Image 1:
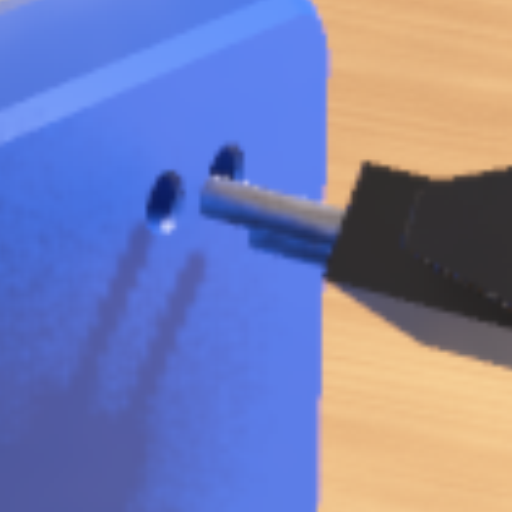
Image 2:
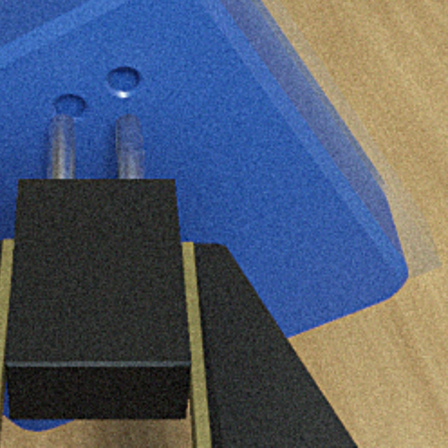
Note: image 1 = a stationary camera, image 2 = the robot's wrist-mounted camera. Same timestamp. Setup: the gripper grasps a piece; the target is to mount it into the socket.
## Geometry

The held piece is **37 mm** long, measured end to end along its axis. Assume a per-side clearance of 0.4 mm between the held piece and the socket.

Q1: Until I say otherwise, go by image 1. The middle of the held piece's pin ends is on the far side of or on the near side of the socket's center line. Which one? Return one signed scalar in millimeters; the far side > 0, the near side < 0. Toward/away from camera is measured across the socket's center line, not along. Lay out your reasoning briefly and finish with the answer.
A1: Image 1: tip at (235, 213), socket at (196, 188)
Image 2: tip at (95, 123), socket at (96, 95)
Let g be the gap along the axis, d the offset away from image 1's camera, and s the offset downward in image 1
s ≈ 1.1 mm
In image 1 it looks 3.2 mm out along the axis: 0.85 g + 0.53 d = 3.2
In image 2 it looks -0.1 mm across the axis (right is positive): 0.98 d + 0.19 s = -0.1
Solving: g = 4.0 mm, d = -0.3 mm
So: -0.3
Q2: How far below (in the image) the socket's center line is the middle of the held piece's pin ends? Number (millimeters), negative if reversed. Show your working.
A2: Tip at (235, 213), socket at (196, 188)
Gap along the axis ≈ 4.0 mm
Pushed straight in, it lands at (190, 202)
Its miss has a component of 14.7 px toward the bottom of the picture
Scale that way ≈ 13.58 px/mm
Offset = 14.7 / 13.58 = 1.1 mm
So: 1.1
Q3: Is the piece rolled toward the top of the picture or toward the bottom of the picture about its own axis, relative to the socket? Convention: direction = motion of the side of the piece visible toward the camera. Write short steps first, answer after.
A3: Across its tip, its midline runs from (228, 232) to (242, 194)
Matched to the socket, that would run from (234, 232) to (236, 193)
So it's rolled about 33° toward the top of the picture
So: up
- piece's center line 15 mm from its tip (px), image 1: (408, 258)
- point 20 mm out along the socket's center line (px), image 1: (426, 242)
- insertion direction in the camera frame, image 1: [-0.84, -0.22, 0.49]
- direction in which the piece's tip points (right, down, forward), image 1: [-0.84, -0.24, 0.48]
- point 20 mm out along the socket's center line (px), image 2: (95, 214)
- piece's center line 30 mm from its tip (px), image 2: (97, 330)
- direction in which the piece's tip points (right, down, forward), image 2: [-0.01, -0.60, 0.80]
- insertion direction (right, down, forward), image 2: [0.01, -0.58, 0.81]
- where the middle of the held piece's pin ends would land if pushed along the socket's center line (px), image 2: (95, 102)
